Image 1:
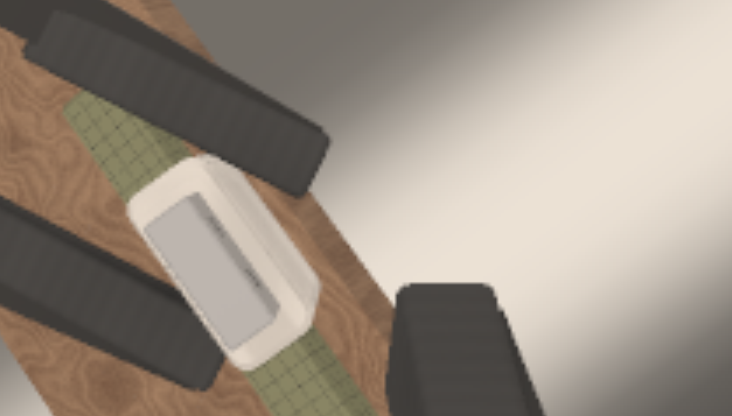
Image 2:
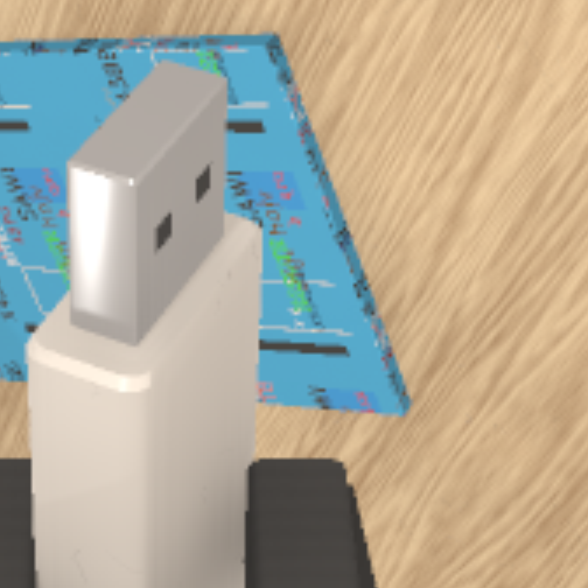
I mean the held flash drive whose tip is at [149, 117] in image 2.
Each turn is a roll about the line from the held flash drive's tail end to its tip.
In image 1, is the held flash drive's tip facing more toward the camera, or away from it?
Toward
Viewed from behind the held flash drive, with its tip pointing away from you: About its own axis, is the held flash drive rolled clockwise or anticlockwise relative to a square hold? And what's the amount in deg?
27.2° anticlockwise
